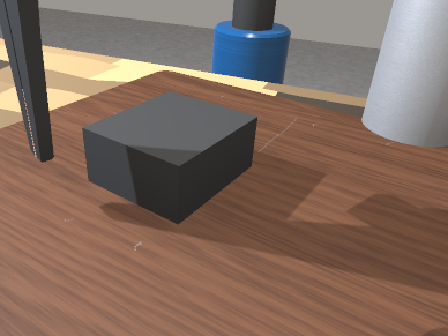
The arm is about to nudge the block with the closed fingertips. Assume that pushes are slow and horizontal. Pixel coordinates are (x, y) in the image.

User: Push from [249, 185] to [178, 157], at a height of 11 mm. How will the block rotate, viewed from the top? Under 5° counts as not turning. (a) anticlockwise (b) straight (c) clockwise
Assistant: b
